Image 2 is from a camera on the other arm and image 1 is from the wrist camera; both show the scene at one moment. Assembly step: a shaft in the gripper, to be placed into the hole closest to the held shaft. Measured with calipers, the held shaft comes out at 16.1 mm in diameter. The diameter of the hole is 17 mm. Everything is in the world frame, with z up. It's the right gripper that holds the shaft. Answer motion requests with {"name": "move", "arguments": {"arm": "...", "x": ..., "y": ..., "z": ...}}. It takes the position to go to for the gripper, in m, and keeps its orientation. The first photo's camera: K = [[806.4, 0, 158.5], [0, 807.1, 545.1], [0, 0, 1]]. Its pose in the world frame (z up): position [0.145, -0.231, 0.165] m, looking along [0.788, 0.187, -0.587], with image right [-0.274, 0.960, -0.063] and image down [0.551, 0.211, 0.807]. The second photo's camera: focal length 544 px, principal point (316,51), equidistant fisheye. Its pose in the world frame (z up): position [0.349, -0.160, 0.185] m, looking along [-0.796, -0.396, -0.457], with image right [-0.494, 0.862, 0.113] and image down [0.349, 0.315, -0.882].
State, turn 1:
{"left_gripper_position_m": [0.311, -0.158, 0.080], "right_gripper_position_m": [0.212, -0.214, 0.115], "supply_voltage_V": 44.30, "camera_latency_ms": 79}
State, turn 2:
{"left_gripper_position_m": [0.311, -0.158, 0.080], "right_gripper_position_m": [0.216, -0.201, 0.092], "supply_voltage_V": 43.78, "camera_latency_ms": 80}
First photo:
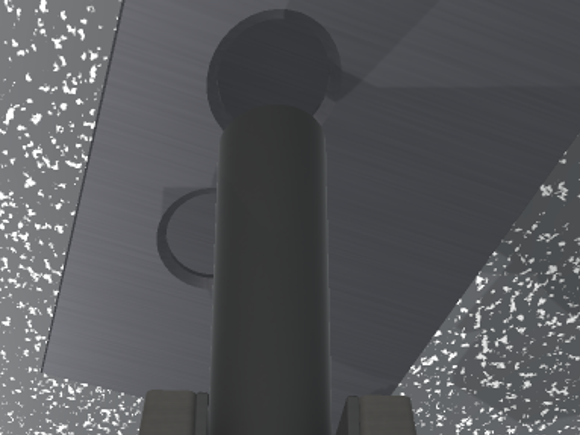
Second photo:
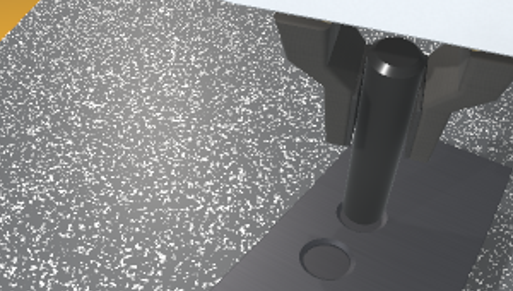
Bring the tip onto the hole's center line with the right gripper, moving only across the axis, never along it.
{"name": "move", "arguments": {"arm": "right", "x": 0.212, "y": -0.202, "z": 0.092}}

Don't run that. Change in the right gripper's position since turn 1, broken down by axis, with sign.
[0.004, 0.013, -0.023]

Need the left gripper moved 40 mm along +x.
{"name": "move", "arguments": {"arm": "left", "x": 0.351, "y": -0.158, "z": 0.080}}
